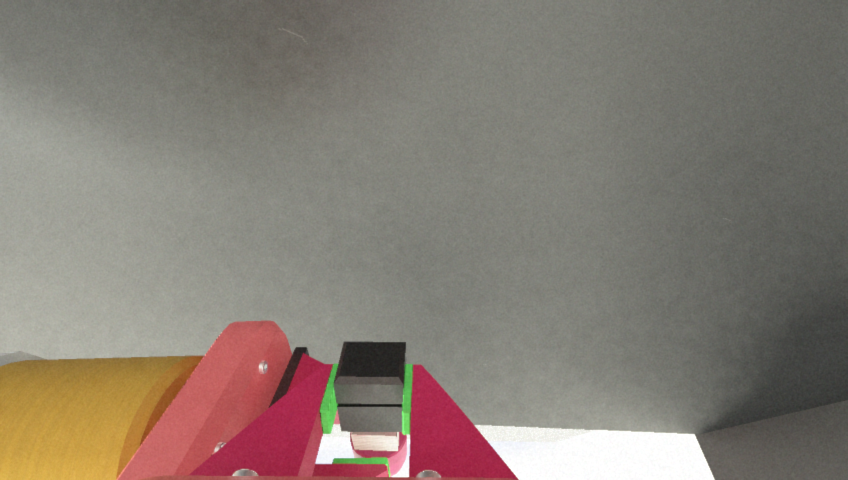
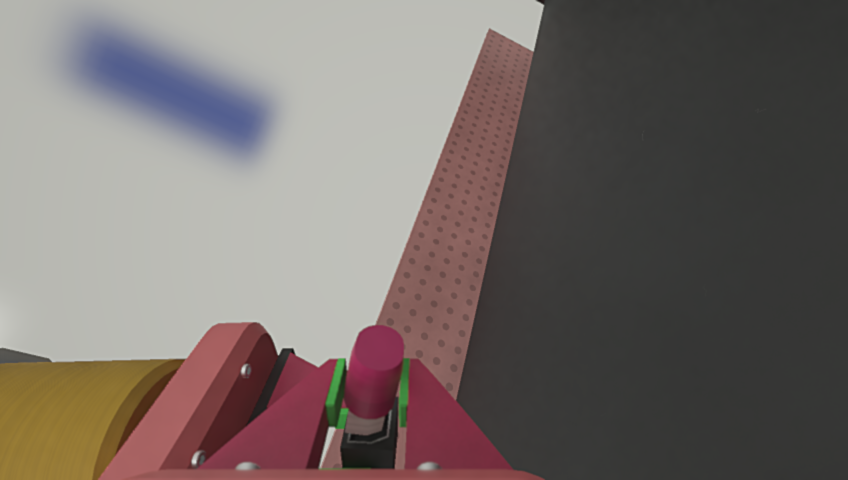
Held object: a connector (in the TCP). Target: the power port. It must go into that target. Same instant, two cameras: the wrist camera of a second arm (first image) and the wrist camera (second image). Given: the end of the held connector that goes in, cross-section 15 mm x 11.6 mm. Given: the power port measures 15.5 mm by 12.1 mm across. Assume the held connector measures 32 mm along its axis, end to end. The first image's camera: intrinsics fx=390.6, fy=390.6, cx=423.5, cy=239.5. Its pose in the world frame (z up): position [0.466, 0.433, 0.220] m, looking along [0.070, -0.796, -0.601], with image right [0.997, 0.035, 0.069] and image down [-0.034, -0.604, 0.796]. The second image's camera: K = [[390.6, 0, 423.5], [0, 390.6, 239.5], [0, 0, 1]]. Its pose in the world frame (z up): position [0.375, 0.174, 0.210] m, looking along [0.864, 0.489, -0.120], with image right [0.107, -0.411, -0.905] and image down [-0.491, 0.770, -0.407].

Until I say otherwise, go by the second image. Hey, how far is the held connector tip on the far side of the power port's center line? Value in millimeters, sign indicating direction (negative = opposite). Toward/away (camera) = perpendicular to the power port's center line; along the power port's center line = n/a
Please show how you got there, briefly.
The second image: tip at (365, 414), power port at (370, 420)
The first image: tip at (376, 418), power port at (375, 408)
Let g be the gap along the axis, d the offset away from the second image's camera, and s the offset to the right in the second image
s ≈ -1.6 mm
In the second image it looks 2.0 mm out along the axis: 0.58 g + 0.81 d + 0.01 s = 2.0
In the first image it looks -0.2 mm across the axis (right is positive): 0.93 d + 0.37 s = -0.2
Solving: g = 2.9 mm, d = 0.4 mm
Answer: +0.4
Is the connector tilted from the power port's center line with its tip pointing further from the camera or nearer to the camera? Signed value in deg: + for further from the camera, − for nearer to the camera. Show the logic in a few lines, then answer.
If it were straight, the connector would be seen about 36° from end-on
It's seen about 35° from end-on
Its back end leans 36 - 35 = 1° nearer to the camera, so its tip points further from the camera
Answer: +1
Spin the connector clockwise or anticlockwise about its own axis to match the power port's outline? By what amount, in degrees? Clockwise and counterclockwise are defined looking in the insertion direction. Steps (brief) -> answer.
Across its tip, its midline runs from (348, 412) to (382, 416)
Matched to the power port, that would run from (348, 411) to (382, 417)
So it's rolled about 1° anticlockwise
Answer: clockwise, 1 degree
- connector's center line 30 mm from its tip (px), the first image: (381, 454)
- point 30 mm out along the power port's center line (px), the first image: (380, 459)
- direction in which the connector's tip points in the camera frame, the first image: [0.01, -0.76, -0.64]
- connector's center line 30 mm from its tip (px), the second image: (378, 351)
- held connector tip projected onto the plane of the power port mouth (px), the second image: (366, 419)
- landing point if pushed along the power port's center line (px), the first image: (375, 413)
